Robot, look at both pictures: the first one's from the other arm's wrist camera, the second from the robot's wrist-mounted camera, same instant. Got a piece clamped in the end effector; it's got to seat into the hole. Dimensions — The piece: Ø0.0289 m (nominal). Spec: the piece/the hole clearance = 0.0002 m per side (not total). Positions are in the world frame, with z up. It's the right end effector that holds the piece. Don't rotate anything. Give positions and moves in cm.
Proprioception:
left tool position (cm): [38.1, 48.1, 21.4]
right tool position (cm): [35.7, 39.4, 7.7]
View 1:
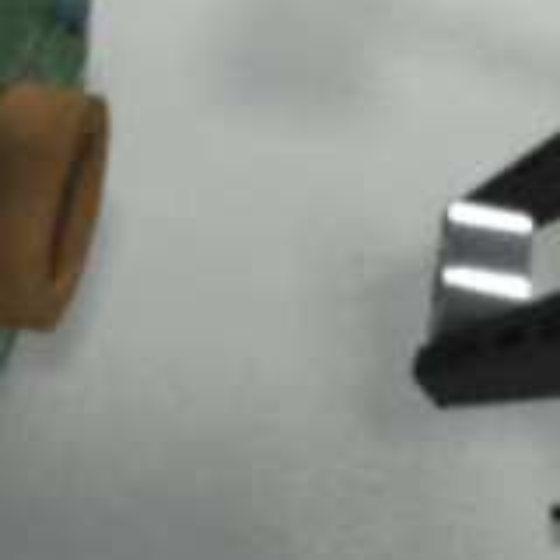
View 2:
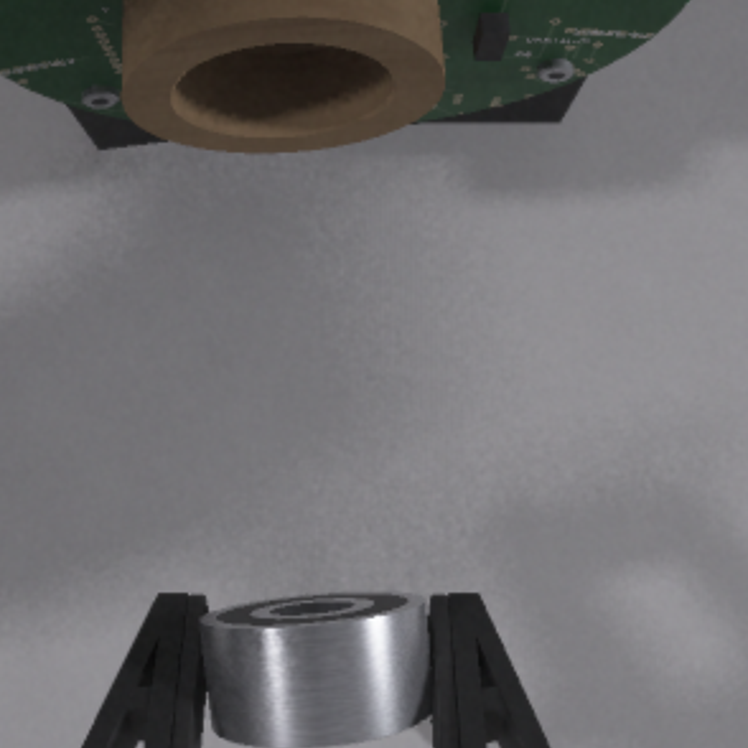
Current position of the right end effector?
[35.7, 39.4, 7.7]
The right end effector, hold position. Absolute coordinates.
[35.7, 39.4, 7.7]
